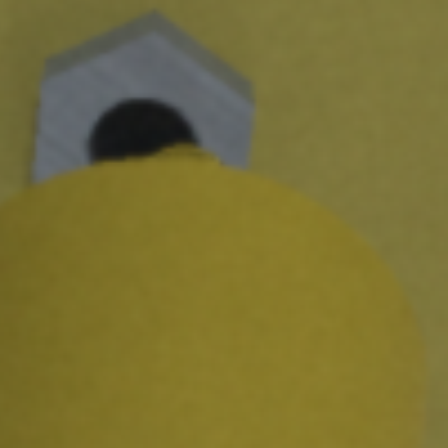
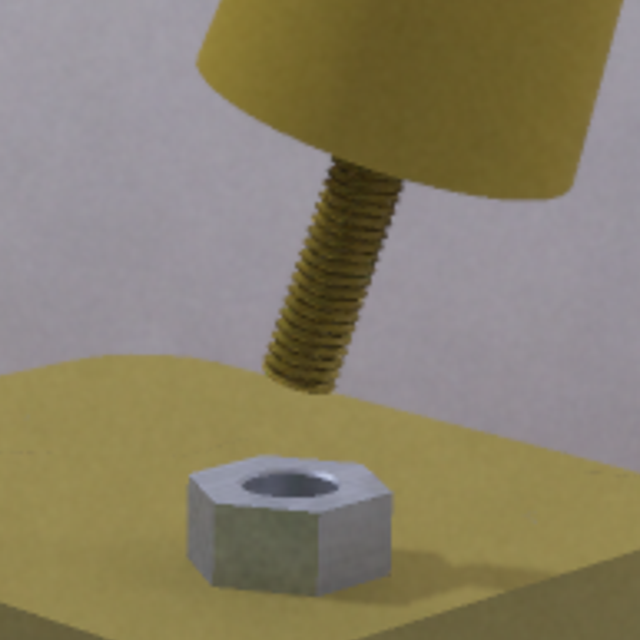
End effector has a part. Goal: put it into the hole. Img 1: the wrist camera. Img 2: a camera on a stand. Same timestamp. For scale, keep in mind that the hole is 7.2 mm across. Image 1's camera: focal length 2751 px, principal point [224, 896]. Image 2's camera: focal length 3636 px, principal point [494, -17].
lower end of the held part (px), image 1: [186, 185]
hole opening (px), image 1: [142, 156]
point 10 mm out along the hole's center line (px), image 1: [139, 197]
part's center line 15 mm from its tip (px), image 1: [173, 324]
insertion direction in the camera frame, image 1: [-0.01, -0.49, 0.87]
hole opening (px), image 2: [290, 483]
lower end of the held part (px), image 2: [297, 378]
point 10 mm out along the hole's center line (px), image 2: [293, 352]
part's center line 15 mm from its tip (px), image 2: [359, 196]
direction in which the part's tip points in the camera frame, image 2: [-0.32, 0.93, 0.21]
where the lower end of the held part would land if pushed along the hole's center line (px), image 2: [295, 472]
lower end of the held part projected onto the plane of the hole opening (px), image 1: [186, 156]
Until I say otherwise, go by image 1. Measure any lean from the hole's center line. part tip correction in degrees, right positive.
-3
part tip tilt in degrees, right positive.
3
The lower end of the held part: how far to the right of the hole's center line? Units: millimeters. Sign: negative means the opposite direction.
2.8
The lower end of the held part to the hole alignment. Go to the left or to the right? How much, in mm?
left, 2.8 mm
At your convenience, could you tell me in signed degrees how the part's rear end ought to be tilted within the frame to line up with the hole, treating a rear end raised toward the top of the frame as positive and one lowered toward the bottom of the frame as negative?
+17°
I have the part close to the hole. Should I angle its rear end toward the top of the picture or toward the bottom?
Top
